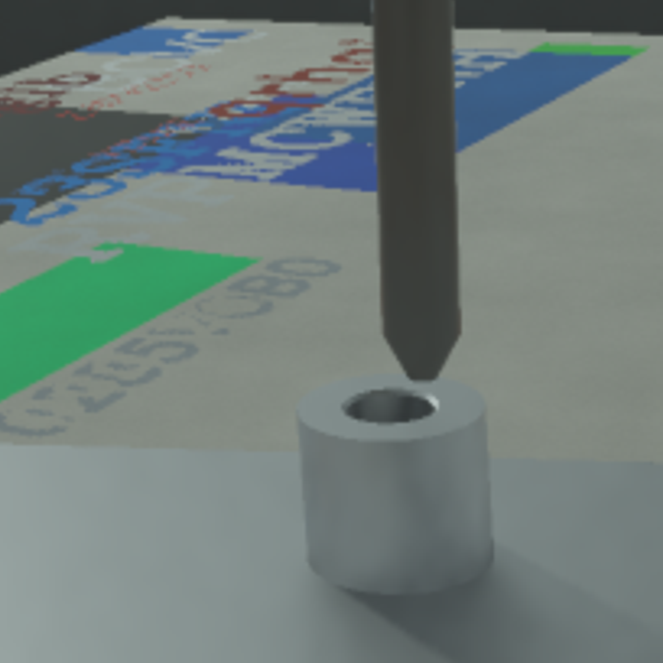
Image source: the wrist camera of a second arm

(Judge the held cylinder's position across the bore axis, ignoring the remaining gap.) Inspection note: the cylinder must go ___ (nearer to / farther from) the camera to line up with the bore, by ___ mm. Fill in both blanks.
Farther from, 1.7 mm
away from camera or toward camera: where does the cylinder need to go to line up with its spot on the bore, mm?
away from camera, 1.7 mm
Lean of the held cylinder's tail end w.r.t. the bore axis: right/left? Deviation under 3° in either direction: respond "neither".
neither
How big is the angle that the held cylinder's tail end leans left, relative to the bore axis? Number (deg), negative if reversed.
-2
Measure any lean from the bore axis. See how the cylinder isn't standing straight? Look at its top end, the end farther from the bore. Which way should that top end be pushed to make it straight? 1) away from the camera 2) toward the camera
2
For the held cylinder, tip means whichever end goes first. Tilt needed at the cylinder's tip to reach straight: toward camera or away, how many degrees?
Away, 3°
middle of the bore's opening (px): [390, 405]
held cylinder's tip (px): [422, 377]
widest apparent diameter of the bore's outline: 89 px
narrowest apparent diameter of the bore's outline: 32 px
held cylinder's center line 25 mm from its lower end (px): [413, 80]
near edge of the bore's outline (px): [390, 421]
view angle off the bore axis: 69°
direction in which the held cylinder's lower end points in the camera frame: [0.06, 0.99, 0.15]
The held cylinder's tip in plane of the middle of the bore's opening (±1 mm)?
no
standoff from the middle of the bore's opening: 3.0 mm
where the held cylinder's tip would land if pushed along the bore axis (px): [424, 412]
